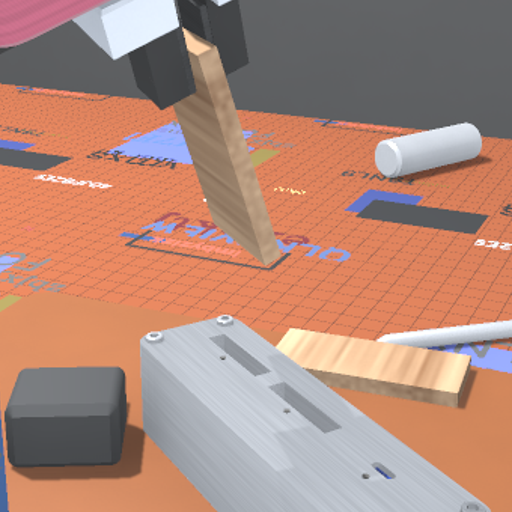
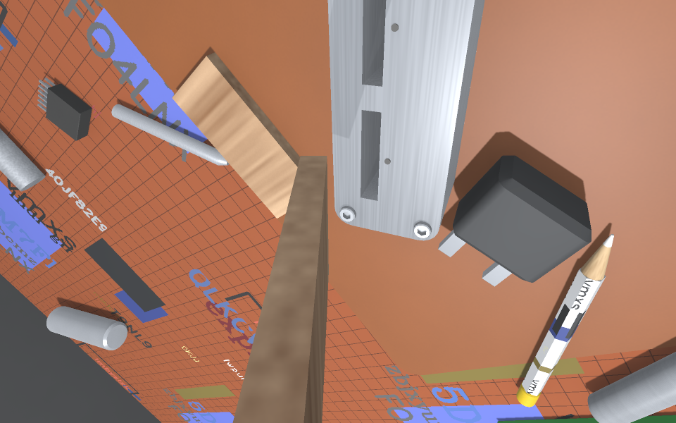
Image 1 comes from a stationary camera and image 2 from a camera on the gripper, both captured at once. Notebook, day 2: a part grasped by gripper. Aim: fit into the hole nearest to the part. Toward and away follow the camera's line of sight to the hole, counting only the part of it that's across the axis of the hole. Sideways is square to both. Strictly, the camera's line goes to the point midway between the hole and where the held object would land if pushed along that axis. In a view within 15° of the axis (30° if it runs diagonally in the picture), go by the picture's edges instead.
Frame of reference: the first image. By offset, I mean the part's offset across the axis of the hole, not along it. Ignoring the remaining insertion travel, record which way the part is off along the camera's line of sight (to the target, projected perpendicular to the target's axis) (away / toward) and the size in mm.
Toward, 4 mm
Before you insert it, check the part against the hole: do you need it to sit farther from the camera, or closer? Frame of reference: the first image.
Farther
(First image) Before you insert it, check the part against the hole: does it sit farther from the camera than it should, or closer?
Closer
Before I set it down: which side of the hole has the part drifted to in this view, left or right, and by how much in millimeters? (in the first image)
Right, 3 millimeters
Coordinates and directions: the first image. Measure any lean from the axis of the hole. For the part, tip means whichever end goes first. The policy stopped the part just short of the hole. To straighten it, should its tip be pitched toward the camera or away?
Its tip should be pitched toward the camera.
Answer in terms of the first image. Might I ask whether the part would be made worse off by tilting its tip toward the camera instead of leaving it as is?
No
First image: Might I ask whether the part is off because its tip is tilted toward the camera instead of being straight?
No
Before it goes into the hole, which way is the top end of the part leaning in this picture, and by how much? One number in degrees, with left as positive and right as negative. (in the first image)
15°
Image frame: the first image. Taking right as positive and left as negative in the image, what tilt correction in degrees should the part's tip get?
-15°
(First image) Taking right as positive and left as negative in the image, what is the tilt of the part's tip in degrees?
15°
